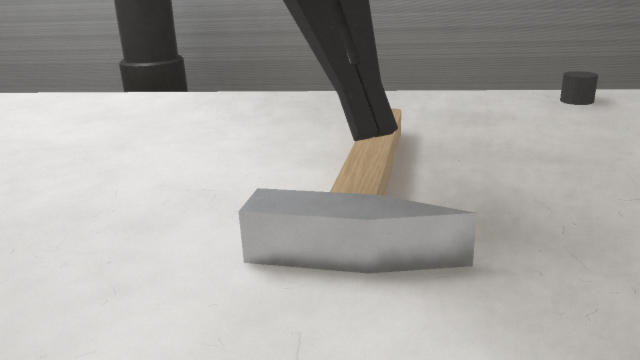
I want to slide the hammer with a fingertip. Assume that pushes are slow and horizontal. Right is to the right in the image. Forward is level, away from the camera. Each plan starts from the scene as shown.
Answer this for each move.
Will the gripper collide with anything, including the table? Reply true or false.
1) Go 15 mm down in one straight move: false
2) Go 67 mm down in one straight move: true
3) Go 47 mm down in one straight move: true
